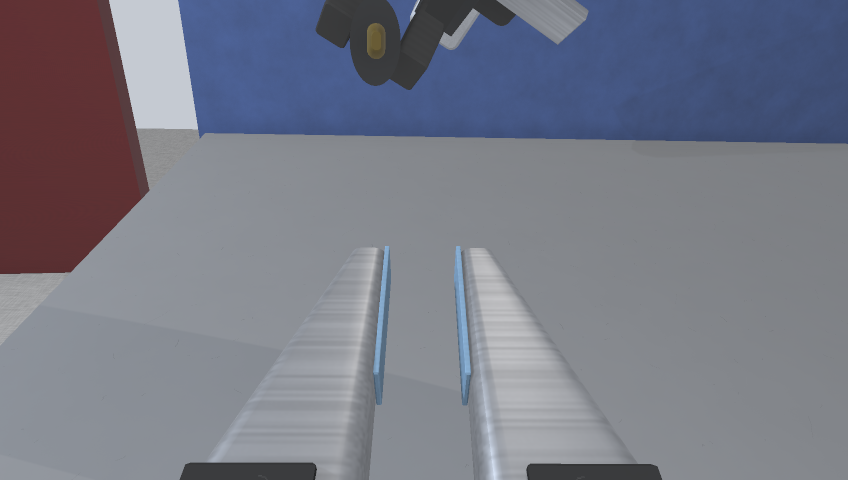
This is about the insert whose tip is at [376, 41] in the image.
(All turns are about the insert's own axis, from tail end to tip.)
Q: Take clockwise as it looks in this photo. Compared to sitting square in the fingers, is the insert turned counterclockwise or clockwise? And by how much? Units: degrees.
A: counterclockwise, 29°

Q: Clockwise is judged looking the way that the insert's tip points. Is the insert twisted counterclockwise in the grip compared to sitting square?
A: no

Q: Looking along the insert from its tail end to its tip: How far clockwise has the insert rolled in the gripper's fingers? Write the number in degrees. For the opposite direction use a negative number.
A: +29
